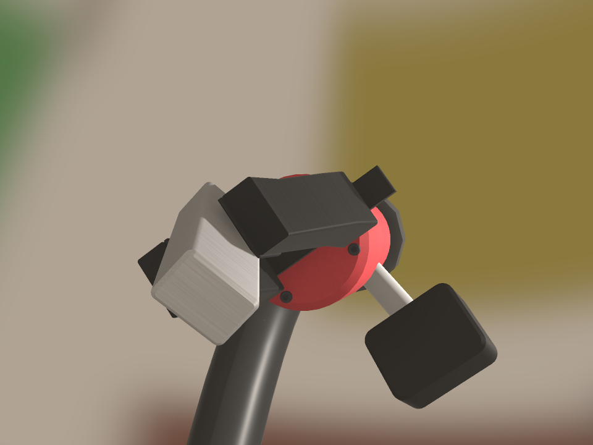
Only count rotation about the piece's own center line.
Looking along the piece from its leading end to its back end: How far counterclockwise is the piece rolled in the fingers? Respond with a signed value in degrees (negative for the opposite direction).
10
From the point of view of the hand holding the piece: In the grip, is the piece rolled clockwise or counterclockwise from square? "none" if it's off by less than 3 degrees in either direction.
clockwise
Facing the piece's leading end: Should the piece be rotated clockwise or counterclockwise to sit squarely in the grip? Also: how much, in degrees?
clockwise, 10 degrees
